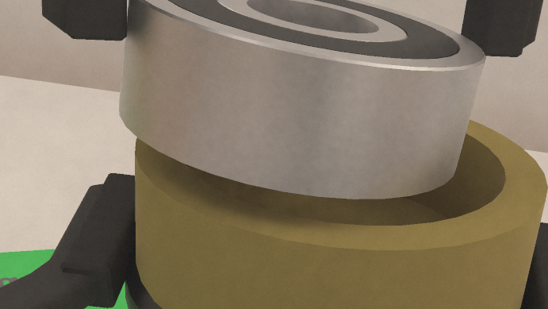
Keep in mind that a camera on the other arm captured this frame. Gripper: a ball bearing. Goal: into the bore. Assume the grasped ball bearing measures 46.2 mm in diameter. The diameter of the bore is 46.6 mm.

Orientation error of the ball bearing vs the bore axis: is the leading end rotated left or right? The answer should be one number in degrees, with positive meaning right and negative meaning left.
-5

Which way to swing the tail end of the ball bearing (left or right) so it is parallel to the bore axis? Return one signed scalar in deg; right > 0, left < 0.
-5

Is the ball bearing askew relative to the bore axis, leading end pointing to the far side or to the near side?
Near side

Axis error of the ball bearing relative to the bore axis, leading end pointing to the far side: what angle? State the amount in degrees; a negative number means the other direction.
-2

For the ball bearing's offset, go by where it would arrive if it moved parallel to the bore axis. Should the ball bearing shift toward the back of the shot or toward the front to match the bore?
Toward the back

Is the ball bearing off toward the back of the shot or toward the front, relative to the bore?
Toward the front

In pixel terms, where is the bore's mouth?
[344, 150]

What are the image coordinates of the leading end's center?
[293, 127]

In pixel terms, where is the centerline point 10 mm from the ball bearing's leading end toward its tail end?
[305, 57]

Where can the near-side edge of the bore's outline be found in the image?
[343, 223]

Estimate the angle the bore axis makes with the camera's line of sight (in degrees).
68

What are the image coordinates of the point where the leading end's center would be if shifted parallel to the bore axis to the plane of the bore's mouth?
[291, 152]

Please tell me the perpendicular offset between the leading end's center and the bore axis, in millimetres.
8.1
